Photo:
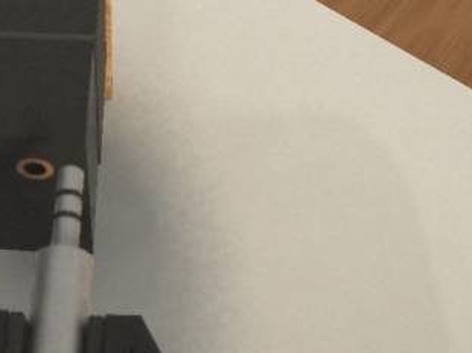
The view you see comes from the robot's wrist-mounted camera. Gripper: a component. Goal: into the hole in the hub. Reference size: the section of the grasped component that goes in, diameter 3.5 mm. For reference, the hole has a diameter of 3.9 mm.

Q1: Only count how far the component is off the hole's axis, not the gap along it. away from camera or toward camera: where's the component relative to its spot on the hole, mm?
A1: toward camera, 17.4 mm
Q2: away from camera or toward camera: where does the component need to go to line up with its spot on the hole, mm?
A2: away from camera, 17.4 mm
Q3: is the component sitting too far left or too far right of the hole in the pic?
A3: too far right
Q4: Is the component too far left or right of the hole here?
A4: right
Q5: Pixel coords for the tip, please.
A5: [71, 170]
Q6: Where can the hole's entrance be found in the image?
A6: [34, 168]
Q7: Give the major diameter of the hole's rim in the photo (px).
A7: 24 px
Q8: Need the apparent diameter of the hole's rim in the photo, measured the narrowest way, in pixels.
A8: 13 px
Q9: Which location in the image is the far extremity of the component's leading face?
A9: [70, 174]
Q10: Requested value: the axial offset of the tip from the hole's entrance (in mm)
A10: 11.2 mm
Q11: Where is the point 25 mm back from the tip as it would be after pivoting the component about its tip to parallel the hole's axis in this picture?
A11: [58, 336]
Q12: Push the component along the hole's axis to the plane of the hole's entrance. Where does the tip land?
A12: [76, 108]
